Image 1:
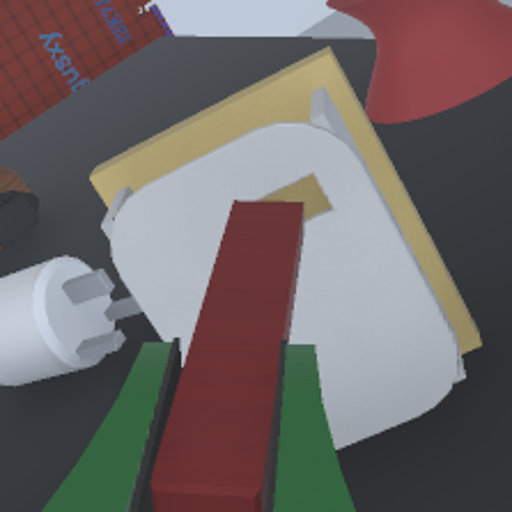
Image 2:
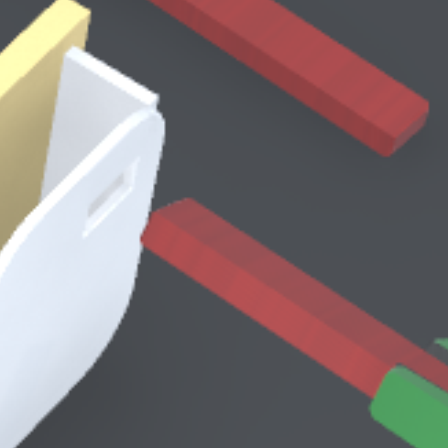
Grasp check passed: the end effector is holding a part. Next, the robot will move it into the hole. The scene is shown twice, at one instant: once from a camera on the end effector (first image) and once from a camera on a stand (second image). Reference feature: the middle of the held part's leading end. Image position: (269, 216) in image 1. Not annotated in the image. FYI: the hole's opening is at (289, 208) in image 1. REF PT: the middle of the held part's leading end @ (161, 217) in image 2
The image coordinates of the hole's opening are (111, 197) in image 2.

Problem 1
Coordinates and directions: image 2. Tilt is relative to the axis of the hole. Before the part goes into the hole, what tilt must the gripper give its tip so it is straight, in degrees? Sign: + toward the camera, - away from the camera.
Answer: +2°
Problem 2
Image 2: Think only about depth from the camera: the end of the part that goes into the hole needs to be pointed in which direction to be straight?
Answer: Toward the camera
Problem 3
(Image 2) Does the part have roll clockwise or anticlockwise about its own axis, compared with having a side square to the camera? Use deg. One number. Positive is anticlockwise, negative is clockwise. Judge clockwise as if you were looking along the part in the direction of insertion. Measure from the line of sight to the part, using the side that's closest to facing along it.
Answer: 25
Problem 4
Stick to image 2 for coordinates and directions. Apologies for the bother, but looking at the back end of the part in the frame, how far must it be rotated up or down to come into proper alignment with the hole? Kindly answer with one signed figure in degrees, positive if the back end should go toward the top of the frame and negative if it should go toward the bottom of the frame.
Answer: +2°
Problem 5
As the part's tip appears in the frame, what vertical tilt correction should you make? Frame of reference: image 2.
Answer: Tip tilted down
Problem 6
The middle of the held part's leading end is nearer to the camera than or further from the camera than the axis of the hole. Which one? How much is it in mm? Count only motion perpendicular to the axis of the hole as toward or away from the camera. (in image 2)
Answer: 4.6 mm nearer
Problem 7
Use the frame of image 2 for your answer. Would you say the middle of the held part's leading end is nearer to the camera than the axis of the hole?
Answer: yes
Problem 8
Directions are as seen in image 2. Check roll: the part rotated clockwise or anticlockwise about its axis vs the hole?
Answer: clockwise
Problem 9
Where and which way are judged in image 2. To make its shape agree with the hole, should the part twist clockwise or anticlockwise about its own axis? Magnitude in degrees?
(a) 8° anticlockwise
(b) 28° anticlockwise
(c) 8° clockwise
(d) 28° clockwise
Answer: b
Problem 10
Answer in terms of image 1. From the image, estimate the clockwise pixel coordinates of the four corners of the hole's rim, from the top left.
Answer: (246, 206), (312, 174), (333, 210), (267, 241)
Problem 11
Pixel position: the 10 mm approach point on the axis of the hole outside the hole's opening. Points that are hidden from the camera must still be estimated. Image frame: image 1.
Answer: (288, 229)
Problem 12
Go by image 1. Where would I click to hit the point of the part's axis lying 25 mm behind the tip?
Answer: (255, 279)
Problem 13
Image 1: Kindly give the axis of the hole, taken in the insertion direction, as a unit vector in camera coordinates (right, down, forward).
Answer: [0.02, -0.44, 0.90]
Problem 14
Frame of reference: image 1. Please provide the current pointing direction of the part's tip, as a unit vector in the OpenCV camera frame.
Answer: [0.06, -0.45, 0.89]
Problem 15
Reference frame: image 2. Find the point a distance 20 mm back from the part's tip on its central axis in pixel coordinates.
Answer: (250, 276)
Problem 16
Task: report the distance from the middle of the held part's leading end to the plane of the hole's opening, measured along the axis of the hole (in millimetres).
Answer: 11.5
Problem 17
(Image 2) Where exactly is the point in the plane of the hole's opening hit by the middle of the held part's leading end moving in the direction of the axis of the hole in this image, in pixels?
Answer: (109, 186)
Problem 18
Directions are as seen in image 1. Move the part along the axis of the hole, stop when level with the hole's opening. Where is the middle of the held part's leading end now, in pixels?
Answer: (272, 192)
